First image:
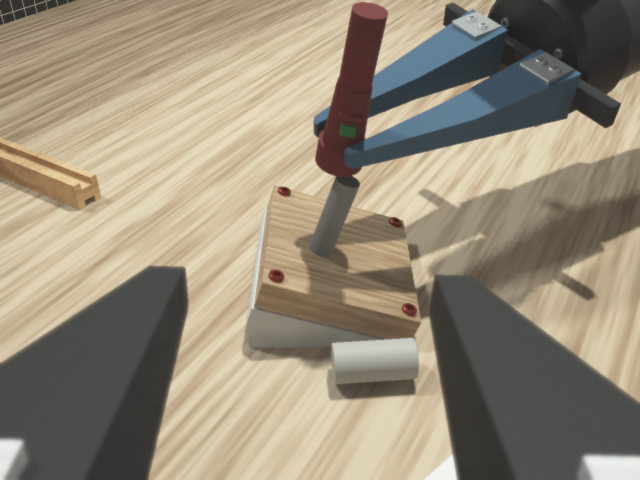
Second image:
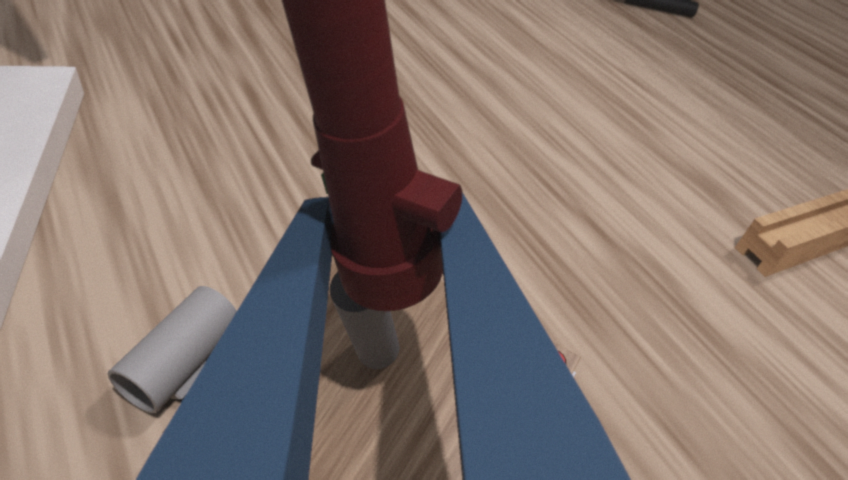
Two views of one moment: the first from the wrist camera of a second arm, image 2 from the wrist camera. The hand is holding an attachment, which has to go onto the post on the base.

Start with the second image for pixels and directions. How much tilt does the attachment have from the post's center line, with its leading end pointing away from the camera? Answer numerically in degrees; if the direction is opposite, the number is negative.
-13
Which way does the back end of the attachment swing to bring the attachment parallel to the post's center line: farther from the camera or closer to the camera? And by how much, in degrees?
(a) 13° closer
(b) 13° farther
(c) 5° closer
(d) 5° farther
a
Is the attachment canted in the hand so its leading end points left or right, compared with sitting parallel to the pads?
right
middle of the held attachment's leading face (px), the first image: [338, 162]
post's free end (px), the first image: [348, 180]
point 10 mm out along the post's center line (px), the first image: [355, 161]
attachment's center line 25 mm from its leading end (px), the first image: [348, 113]
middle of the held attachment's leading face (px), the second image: [392, 269]
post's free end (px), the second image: [356, 287]
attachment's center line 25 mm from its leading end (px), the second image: [372, 179]
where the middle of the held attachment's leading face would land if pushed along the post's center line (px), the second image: [394, 278]
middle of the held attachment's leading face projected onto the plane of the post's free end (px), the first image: [335, 170]
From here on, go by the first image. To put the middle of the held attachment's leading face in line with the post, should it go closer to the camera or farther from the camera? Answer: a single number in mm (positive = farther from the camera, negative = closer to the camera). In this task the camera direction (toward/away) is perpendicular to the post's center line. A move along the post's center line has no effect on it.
-5
